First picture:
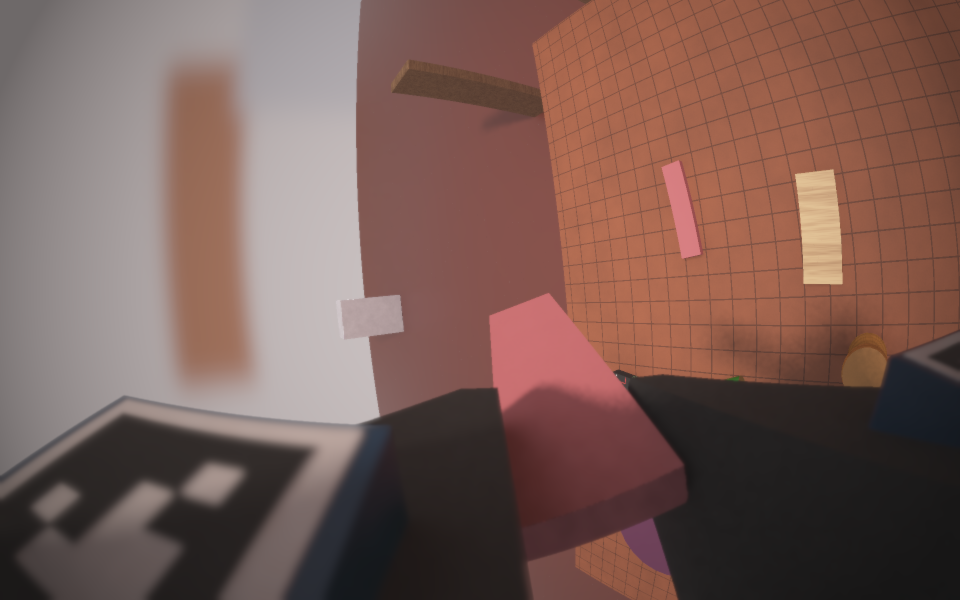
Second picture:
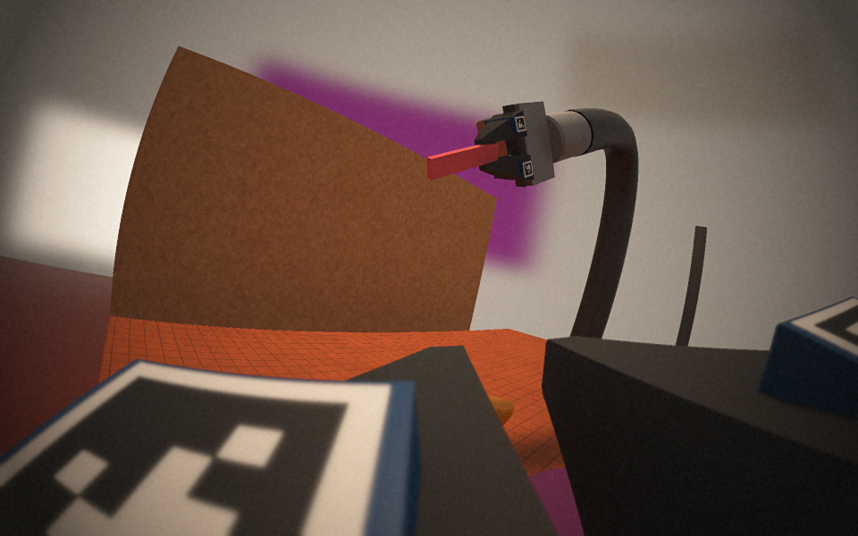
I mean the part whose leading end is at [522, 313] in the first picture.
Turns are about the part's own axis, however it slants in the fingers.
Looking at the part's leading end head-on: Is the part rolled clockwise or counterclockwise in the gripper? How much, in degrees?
19.2 deg clockwise
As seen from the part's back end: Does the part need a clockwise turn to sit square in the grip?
Yes
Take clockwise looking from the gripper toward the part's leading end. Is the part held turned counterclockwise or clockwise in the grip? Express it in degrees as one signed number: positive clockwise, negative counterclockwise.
-19.2
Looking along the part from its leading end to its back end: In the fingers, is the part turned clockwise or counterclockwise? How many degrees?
19.2 deg clockwise
